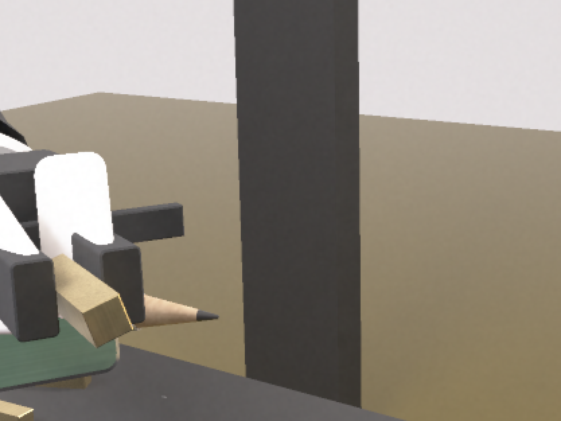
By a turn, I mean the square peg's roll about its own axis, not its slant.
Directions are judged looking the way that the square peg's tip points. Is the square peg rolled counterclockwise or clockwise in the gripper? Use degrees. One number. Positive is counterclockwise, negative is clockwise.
-18
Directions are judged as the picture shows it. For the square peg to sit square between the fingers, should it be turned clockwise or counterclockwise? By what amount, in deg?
clockwise, 18°
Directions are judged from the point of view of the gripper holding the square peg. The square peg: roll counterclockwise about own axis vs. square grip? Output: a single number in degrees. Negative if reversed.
-18
